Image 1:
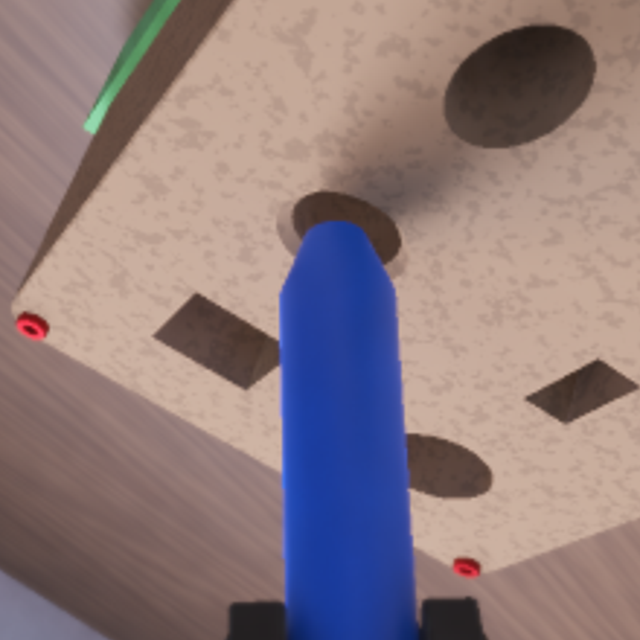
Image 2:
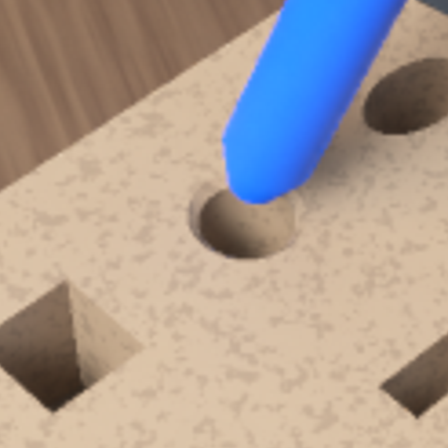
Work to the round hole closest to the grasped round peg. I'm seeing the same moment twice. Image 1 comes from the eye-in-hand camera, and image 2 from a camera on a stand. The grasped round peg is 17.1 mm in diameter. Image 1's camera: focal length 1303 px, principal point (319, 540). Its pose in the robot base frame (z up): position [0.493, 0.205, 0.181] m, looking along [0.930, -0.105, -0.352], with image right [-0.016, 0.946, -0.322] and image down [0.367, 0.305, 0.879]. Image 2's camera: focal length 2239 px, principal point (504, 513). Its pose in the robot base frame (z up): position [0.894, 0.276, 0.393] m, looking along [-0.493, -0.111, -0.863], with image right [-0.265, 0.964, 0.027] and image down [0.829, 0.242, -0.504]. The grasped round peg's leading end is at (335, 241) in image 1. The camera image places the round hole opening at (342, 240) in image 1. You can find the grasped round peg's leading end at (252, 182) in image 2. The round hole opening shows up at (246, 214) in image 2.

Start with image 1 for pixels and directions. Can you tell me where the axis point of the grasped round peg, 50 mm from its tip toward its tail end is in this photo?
(348, 545)
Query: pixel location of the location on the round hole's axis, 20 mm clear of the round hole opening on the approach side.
(304, 344)
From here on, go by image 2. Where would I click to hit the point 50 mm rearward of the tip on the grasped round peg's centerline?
(341, 10)
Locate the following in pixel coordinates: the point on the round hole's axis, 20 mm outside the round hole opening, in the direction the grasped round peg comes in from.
(244, 138)
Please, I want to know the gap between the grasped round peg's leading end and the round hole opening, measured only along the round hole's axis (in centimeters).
0.4 cm
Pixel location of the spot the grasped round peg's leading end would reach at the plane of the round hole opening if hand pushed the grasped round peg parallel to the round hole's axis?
(253, 196)
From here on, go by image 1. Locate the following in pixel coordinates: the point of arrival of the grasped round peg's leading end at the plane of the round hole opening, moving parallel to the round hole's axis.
(342, 221)
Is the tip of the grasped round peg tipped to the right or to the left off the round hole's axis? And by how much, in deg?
Left, 18°
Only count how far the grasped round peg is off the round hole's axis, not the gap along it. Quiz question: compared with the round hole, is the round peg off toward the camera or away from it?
Toward it
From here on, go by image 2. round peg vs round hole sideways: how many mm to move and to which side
1 mm, left
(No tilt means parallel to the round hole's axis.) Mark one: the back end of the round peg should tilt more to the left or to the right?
left
